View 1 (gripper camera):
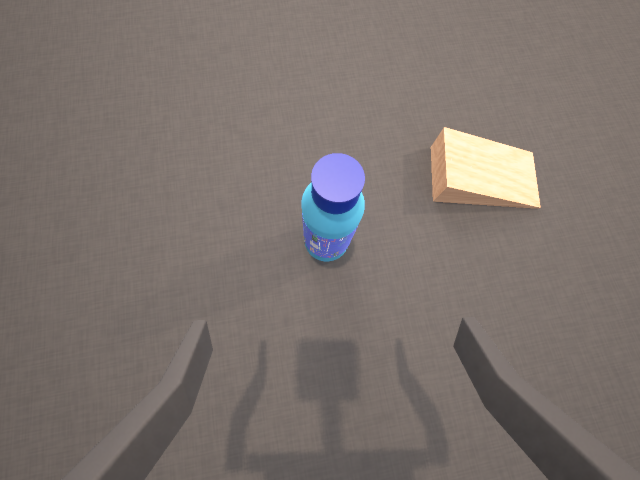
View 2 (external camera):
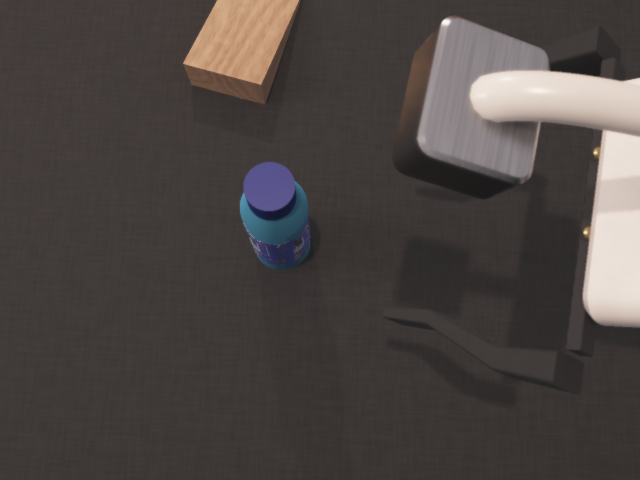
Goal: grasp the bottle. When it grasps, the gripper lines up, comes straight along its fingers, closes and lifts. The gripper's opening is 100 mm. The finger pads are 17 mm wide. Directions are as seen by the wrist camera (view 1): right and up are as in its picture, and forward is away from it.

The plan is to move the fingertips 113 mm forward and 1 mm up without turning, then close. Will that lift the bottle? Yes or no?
No
